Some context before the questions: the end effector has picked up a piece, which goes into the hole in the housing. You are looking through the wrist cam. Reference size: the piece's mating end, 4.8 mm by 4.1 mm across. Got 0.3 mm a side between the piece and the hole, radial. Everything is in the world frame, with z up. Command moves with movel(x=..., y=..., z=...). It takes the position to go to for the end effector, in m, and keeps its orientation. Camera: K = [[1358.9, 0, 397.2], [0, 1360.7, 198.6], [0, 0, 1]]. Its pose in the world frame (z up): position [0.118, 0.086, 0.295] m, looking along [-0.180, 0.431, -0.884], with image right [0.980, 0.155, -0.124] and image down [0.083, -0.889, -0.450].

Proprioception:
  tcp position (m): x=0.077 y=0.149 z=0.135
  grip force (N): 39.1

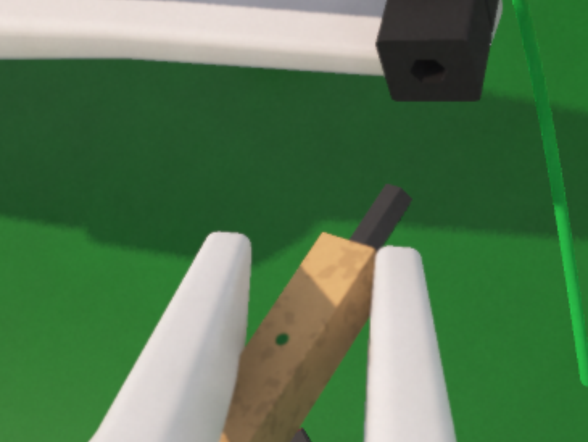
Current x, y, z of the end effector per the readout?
x=0.077 y=0.149 z=0.135
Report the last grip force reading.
39.1 N
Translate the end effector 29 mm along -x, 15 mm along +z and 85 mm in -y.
movel(x=0.048, y=0.064, z=0.150)
